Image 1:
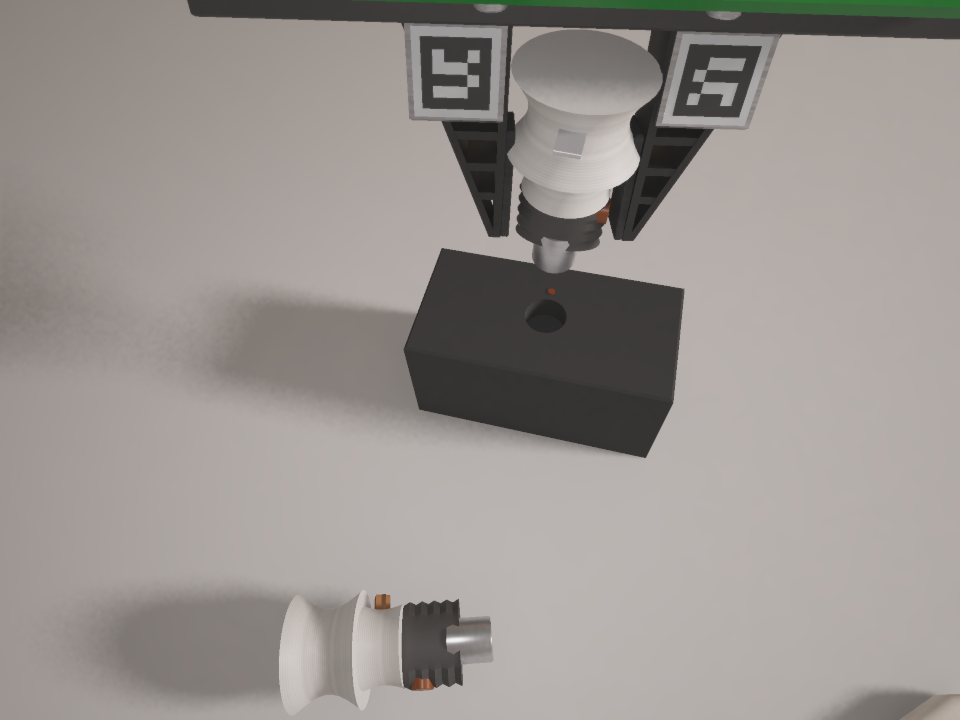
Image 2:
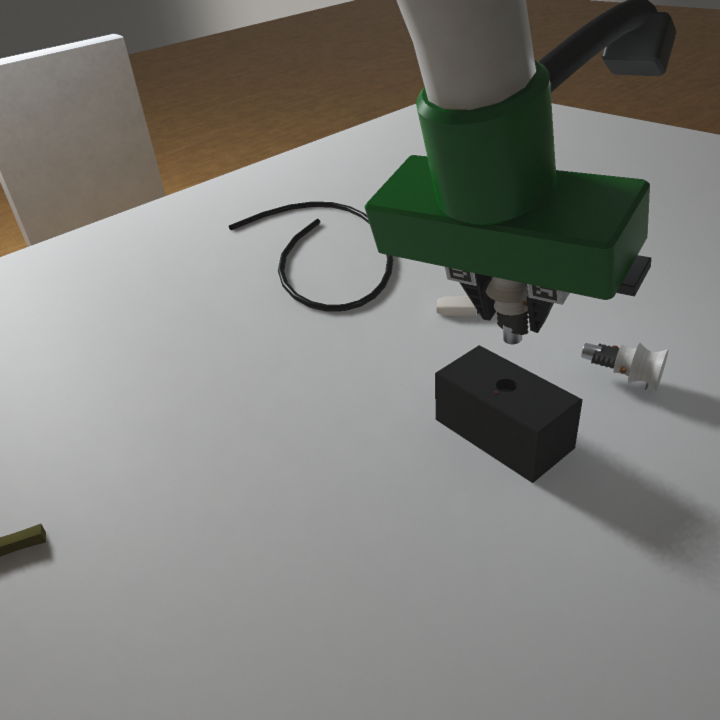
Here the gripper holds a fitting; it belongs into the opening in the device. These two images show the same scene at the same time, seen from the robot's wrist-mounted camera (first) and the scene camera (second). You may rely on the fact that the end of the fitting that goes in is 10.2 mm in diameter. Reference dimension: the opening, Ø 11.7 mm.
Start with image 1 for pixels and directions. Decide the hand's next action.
Tilt the fitting's top 3.0° to the left and 2.4° nearer to the camera, pivoting on its tip. Move the fitting 0.5 mm to the left and 4.0 mm further from the camera. Then guide it straight in.
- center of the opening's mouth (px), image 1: [545, 315]
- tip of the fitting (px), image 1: [553, 258]
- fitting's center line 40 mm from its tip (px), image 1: [580, 106]
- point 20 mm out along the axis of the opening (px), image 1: [550, 269]
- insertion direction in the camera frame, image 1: [0.04, 0.53, 0.85]
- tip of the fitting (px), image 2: [512, 339]
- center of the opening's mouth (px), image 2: [506, 385]
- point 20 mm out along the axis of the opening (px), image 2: [508, 356]
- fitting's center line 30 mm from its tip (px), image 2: [511, 290]
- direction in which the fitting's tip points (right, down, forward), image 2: [0.15, 0.80, 0.59]
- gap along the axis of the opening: 28.9 mm
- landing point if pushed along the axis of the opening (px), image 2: [509, 381]
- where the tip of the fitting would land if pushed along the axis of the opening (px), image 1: [546, 327]
